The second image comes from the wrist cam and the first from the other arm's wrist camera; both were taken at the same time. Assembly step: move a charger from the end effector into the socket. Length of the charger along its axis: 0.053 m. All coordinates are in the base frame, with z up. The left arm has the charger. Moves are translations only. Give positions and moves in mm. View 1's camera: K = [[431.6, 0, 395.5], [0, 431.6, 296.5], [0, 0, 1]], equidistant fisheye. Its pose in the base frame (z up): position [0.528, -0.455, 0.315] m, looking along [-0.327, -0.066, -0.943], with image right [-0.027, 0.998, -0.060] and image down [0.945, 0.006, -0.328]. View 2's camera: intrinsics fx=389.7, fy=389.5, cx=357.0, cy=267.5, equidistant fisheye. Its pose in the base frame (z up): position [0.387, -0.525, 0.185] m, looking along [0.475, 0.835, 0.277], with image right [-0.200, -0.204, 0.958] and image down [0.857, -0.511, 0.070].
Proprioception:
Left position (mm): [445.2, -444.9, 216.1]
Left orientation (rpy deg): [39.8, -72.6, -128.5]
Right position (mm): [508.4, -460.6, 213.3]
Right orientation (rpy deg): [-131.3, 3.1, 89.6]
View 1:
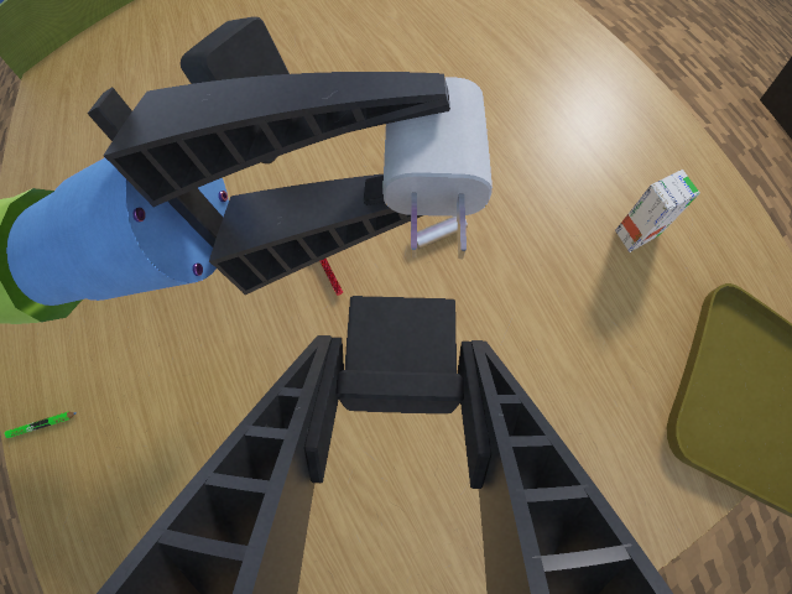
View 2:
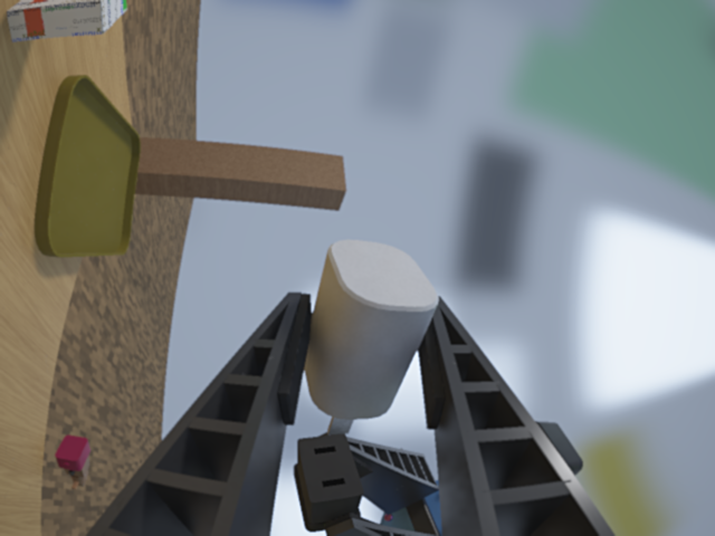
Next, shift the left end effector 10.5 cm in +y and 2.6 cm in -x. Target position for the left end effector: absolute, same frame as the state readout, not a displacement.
[419.2, -339.9, 216.1]
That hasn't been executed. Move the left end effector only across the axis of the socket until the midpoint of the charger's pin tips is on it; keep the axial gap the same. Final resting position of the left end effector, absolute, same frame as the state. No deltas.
[445.4, -453.9, 214.4]
